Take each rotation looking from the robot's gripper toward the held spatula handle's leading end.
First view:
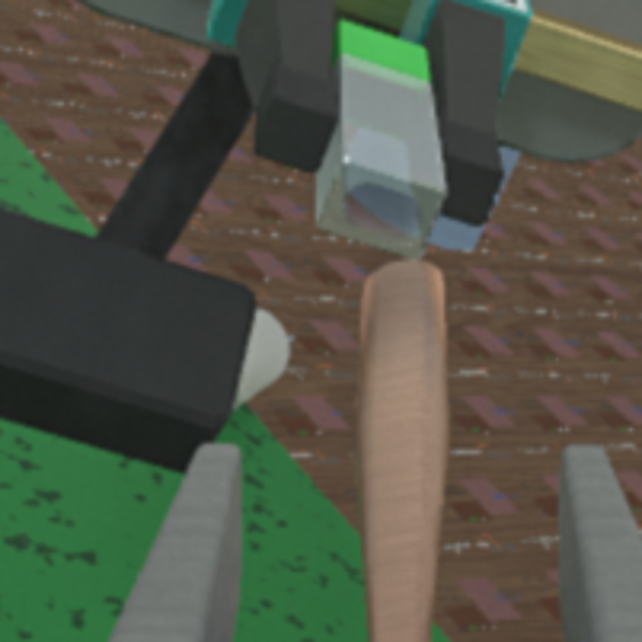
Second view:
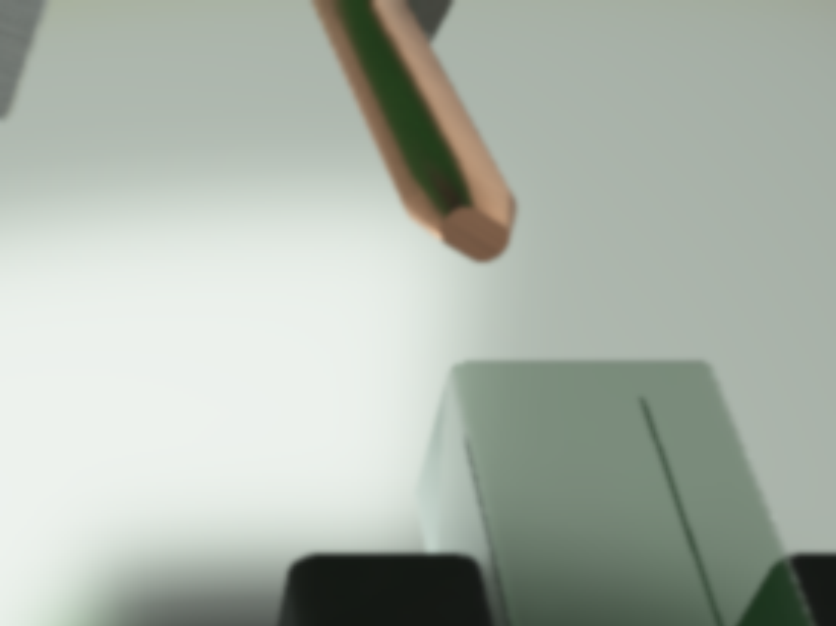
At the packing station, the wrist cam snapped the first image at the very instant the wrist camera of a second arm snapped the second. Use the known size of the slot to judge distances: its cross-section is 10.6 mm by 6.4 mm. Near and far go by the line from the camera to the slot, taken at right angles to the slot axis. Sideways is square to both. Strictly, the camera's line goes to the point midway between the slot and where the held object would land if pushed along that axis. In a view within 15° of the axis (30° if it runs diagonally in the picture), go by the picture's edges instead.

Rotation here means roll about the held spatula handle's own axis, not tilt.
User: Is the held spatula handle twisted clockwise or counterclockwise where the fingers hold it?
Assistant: counterclockwise
